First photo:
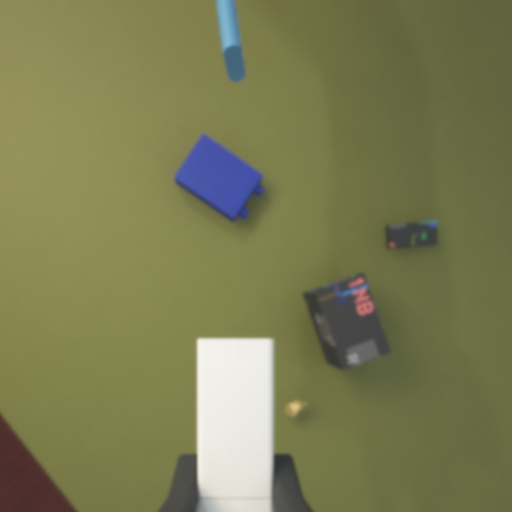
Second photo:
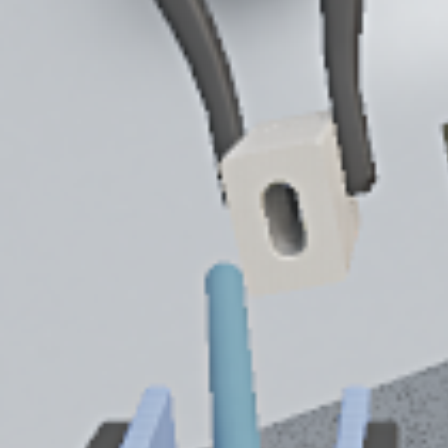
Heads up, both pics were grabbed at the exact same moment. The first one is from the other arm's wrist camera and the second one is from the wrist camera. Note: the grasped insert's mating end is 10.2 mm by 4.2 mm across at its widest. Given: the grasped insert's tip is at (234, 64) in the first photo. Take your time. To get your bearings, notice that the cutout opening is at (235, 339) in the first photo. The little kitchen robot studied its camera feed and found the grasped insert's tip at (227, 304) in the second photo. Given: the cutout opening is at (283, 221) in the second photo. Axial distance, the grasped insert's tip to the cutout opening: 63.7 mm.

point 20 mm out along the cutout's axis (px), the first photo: (235, 254)
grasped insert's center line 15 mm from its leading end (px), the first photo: (227, 12)
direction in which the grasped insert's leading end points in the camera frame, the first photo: [0.11, 0.97, -0.23]
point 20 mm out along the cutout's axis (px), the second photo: (270, 246)
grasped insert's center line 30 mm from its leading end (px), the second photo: (236, 432)
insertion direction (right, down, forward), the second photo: [-0.01, -0.33, 0.94]
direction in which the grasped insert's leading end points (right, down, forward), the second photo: [-0.15, -0.49, 0.86]
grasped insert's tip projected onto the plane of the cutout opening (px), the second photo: (282, 207)
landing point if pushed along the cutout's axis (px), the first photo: (234, 339)
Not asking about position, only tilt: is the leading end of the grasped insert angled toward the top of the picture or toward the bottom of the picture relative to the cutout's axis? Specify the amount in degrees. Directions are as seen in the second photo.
up, 10°
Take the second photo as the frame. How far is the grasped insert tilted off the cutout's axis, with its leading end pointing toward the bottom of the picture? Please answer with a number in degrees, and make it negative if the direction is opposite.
-10
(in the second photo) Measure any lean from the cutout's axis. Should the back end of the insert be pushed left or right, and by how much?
Left, 9°
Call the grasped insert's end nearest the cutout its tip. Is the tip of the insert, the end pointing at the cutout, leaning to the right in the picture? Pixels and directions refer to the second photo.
No
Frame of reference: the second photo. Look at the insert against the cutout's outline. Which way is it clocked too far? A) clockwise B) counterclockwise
A
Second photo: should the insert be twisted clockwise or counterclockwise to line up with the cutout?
counterclockwise
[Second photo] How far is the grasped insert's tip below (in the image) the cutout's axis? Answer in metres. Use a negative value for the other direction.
-0.002
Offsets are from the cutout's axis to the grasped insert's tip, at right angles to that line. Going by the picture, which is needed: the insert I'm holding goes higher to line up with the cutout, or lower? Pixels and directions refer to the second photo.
lower
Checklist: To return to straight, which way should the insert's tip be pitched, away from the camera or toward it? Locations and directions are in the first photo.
The tip should be pitched 12° away from the camera.
